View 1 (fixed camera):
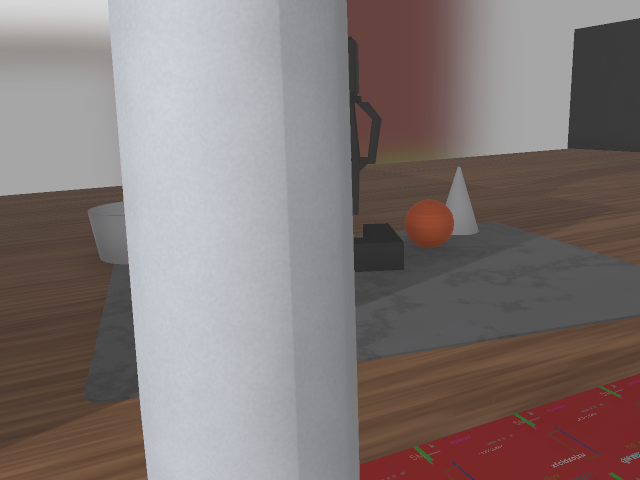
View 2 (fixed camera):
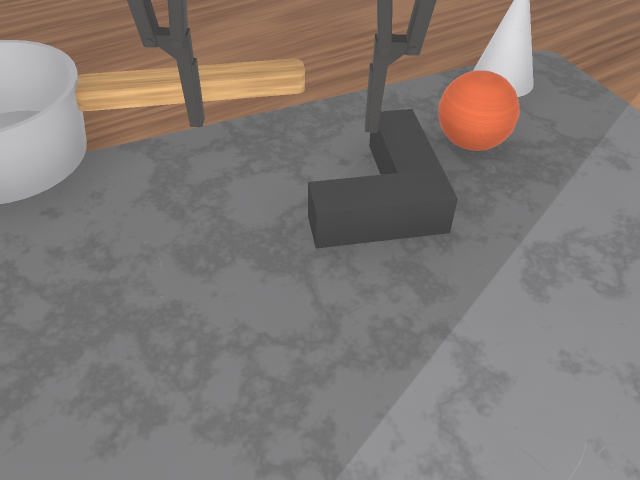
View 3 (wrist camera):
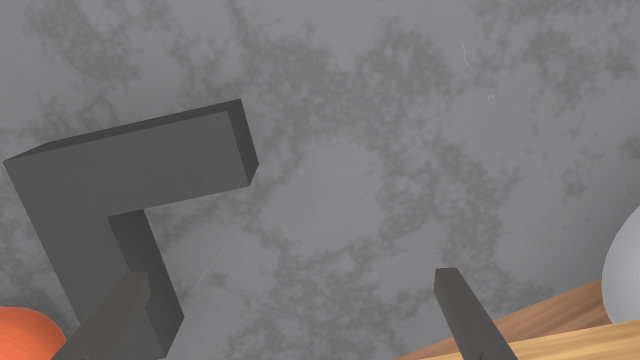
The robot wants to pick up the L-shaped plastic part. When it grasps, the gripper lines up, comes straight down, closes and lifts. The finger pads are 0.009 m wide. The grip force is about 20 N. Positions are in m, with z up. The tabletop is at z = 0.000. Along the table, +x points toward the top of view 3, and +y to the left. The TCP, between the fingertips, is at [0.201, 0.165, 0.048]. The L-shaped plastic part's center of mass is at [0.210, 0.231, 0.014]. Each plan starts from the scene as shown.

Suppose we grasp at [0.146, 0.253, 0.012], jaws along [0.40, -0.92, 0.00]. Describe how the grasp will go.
A finger hits the ball on the way in.

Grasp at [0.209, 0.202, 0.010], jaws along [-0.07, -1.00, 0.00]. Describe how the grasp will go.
A finger hits the L-shaped plastic part on the way in.

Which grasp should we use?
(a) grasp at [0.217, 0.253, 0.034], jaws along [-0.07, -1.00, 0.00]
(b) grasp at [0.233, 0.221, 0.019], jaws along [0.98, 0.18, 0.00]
(b)

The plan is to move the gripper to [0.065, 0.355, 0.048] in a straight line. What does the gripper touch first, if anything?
The ball

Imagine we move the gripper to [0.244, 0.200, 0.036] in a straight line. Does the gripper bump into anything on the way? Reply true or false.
false

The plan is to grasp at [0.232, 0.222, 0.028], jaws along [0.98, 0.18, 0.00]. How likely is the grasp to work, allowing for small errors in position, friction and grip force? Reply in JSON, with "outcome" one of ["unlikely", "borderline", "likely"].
{"outcome": "borderline"}

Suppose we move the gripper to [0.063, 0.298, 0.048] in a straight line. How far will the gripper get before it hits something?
About 0.067 m

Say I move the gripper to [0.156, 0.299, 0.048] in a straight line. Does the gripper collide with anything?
No.
